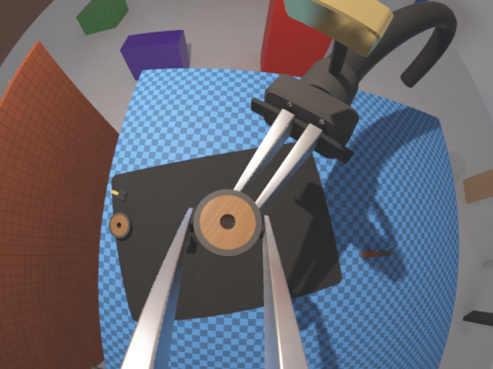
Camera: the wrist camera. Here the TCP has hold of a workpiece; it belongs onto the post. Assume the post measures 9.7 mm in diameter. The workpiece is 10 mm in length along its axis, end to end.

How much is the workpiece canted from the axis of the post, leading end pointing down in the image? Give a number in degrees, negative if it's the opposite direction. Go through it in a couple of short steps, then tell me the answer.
Leading end at x=227, y=224
10 mm back along its center line: x=227, y=221
If it were straight, that would be at x=225, y=221
The difference has a component of 0.5 px up in the image
At about 1.46 px/mm, that's 0.5 / 1.46 = 0.3 mm
Its rear end leans asin(0.3 / 10) = 2° that way, so its leading end points down in the image
Answer: +2
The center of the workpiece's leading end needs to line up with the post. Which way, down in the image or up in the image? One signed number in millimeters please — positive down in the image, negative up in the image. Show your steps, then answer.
Leading end at x=227, y=224, post at x=226, y=223
Gap along the axis ≈ 4.2 mm
Pushed straight on, it lands at x=228, y=225
Its miss has a component of 1.4 px down in the image
Scale that way ≈ 1.33 px/mm
Offset = 1.4 / 1.33 = 1.1 mm
Answer: -1.1
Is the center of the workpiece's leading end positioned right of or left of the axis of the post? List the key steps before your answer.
Leading end at x=227, y=224, post at x=226, y=223
Gap along the axis ≈ 4.2 mm
Pushed straight on, it lands at x=228, y=225
Its miss has a component of 1.8 px right
Scale that way ≈ 1.35 px/mm
Offset = 1.8 / 1.35 = 1.3 mm
Answer: Right
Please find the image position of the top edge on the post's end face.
x=226, y=217
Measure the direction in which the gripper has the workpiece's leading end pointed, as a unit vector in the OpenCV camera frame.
[-0.10, 0.37, 0.92]
